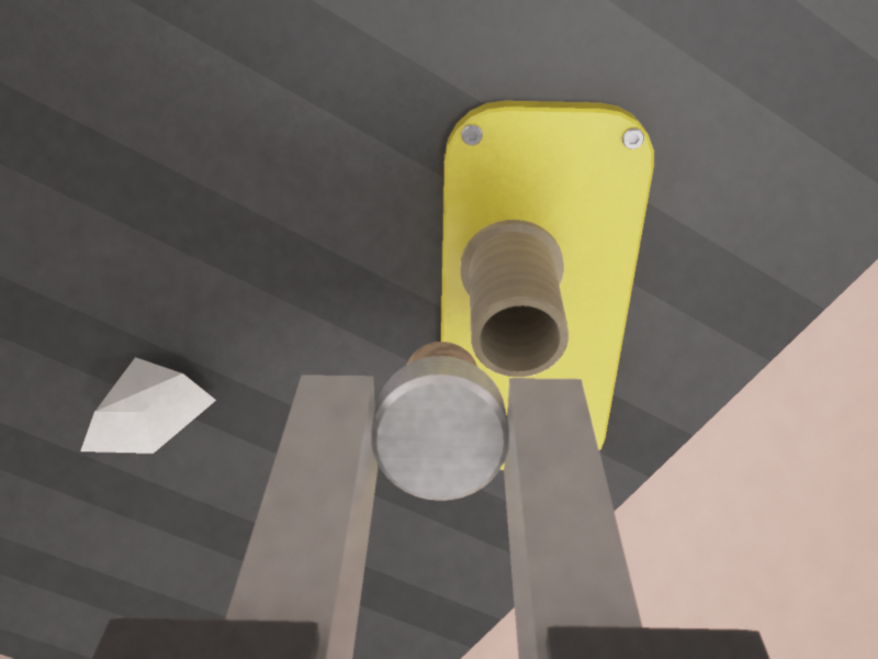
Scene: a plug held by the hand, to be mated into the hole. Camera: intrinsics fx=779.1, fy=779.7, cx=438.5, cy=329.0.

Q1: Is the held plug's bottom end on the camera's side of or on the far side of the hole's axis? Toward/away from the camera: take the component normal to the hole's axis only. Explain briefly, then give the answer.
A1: Tip at [442, 376], hole at [519, 339]
Gap along the axis ≈ 9.8 mm
Pushed straight in, it lands at [442, 346]
Its miss has a component of 4.0 px away from the camera
Scale that way ≈ 4.16 px/mm
Offset = 4.0 / 4.16 = 1.0 mm
Answer: far side

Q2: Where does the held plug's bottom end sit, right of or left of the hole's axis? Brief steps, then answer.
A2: Tip at [442, 376], hole at [519, 339]
Gap along the axis ≈ 9.8 mm
Pushed straight in, it lands at [442, 346]
Its miss has a component of 77.3 px left
Scale that way ≈ 5.09 px/mm
Offset = 77.3 / 5.09 = 15.2 mm
Answer: left

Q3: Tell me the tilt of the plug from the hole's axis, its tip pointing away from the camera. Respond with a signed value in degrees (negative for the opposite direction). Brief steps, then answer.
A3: If it were straight, the plug would be seen about 38° from end-on
It's seen about 22° from end-on
Its tail end leans 38 - 22 = 16° towards the camera, so its tip points away from the camera
Answer: 16

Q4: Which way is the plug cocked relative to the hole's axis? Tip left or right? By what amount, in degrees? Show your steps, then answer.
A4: Tip at [442, 376]
20 mm back along its center line: [440, 422]
If it were straight, that would be at [439, 450]
The difference has a component of 2.9 px right
At about 6.07 px/mm, that's 2.9 / 6.07 = 0.5 mm
Its tail end leans asin(0.5 / 20) = 1° that way, so its tip points left
Answer: 1° left
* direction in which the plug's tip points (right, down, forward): [0.01, -0.31, 0.95]
